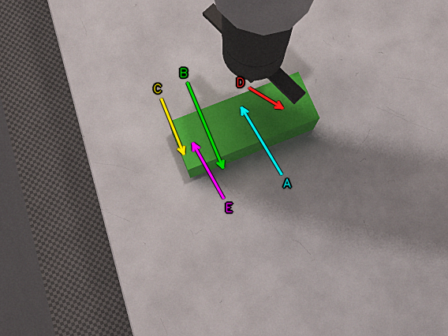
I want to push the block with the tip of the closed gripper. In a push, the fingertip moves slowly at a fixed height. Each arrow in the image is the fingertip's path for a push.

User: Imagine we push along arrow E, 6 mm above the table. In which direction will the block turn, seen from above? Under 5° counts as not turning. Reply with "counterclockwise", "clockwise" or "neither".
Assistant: clockwise
